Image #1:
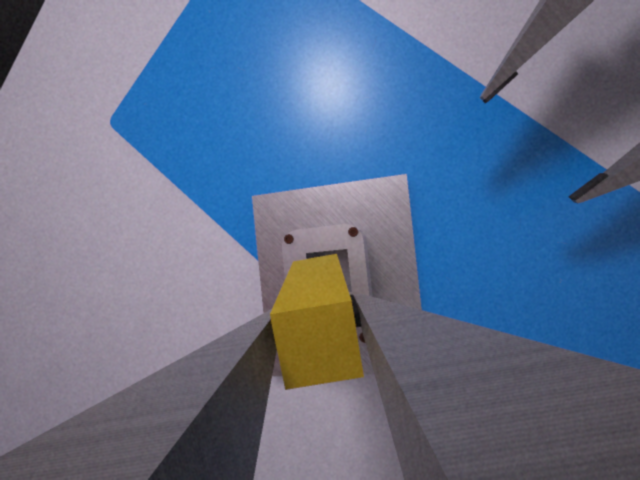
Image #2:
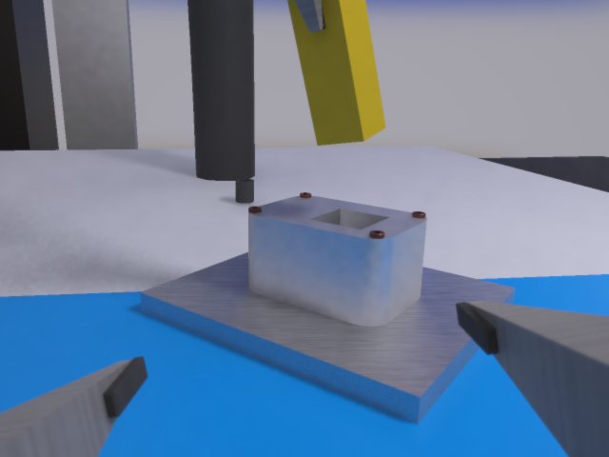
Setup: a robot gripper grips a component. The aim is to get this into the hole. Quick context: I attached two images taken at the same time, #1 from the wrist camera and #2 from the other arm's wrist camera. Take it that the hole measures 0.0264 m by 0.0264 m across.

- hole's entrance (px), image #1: x=328, y=272
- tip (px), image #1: x=318, y=278
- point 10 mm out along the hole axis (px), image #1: x=325, y=273
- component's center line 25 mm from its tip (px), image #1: x=318, y=293
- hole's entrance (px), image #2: x=350, y=218
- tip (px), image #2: x=352, y=136
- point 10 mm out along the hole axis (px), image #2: x=351, y=196
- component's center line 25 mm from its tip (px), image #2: x=341, y=77
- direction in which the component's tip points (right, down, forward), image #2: [0.21, 0.92, 0.33]
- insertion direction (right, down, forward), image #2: [-0.02, 0.96, 0.27]
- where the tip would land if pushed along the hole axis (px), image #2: x=348, y=218
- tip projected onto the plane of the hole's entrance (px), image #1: x=330, y=272
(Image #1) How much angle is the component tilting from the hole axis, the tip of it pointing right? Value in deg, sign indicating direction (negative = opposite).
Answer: -11
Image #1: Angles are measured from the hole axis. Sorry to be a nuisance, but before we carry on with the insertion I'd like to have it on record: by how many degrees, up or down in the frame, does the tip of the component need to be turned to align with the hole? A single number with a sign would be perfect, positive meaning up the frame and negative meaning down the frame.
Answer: -8°
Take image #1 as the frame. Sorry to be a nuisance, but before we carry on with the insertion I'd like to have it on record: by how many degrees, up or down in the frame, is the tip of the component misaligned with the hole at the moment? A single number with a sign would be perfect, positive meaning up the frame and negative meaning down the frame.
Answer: +8°
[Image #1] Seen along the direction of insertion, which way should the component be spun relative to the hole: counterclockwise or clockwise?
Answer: It should be spun clockwise.
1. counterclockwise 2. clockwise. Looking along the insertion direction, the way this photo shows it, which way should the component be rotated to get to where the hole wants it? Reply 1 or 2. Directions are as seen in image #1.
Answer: 2
